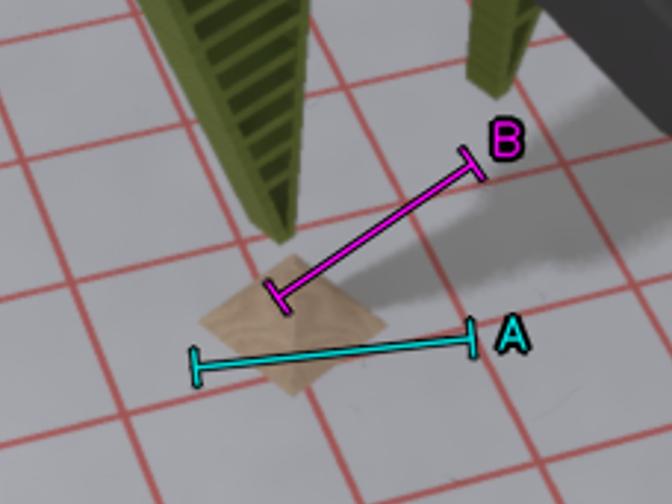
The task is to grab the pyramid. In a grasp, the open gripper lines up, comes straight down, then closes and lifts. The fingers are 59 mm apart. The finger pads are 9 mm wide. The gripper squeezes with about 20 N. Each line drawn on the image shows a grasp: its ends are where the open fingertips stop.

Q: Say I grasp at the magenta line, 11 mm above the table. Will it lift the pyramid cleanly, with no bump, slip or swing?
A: No.
